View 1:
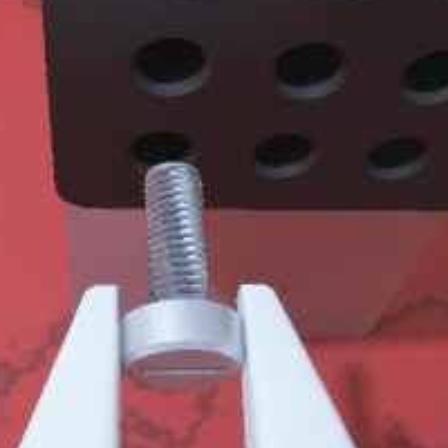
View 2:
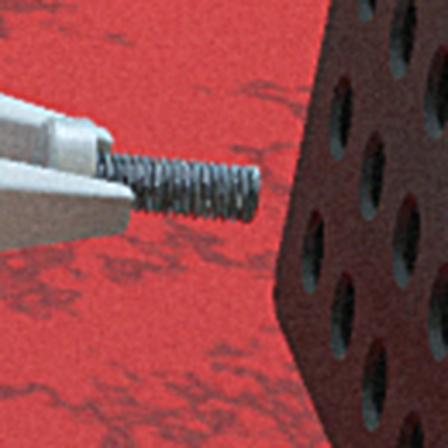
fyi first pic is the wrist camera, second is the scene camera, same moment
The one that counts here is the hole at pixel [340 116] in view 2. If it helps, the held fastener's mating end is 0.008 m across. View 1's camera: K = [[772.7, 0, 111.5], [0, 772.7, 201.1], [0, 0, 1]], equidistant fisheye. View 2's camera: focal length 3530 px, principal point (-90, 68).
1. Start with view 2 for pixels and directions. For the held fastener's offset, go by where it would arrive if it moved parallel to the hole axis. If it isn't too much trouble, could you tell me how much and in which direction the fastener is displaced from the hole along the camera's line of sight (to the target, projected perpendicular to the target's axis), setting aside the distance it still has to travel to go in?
4 mm away from the camera
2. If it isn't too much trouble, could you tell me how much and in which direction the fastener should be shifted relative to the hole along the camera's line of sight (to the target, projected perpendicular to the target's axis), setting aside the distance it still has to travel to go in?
4 mm toward the camera
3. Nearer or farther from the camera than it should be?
farther
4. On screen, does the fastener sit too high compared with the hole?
No
